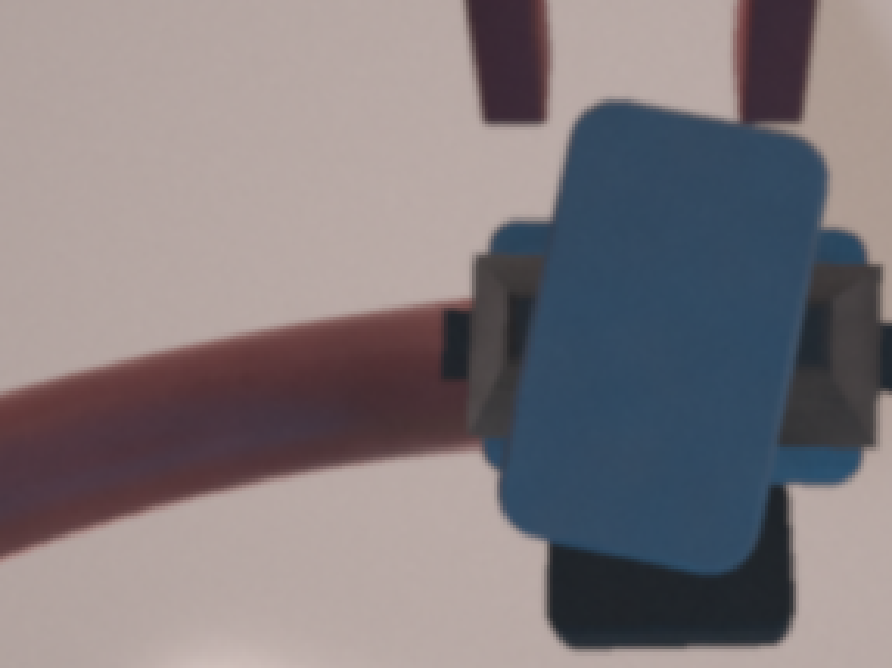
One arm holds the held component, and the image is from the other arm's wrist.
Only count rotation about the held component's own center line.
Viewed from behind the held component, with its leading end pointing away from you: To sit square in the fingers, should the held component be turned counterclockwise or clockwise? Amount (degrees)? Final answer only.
clockwise, 10°
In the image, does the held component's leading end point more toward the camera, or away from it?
toward
